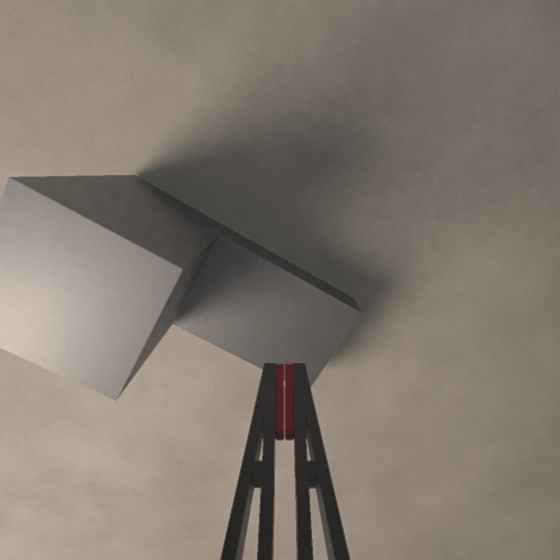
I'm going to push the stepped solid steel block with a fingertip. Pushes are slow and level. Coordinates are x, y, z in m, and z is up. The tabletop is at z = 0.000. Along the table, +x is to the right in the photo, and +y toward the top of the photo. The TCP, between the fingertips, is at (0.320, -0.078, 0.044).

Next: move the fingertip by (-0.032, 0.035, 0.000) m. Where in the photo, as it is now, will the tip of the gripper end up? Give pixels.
(162, 250)

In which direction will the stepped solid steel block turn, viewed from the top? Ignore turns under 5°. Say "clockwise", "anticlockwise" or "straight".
anticlockwise

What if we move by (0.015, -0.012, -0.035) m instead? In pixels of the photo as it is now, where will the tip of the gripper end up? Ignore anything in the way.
(322, 346)
